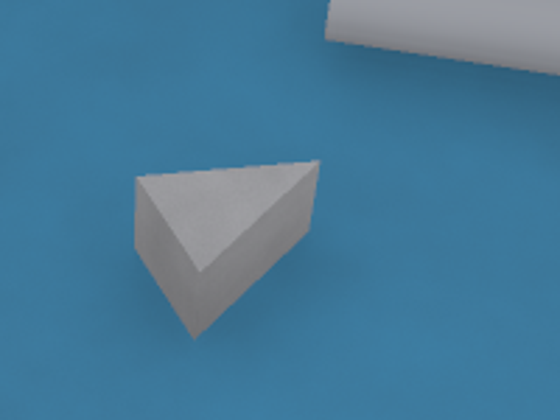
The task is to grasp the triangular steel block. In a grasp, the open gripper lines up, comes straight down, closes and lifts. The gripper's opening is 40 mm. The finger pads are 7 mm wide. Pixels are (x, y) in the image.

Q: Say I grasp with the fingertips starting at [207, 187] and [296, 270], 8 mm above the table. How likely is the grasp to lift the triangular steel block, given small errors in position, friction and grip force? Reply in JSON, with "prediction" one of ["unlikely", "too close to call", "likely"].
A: {"prediction": "likely"}
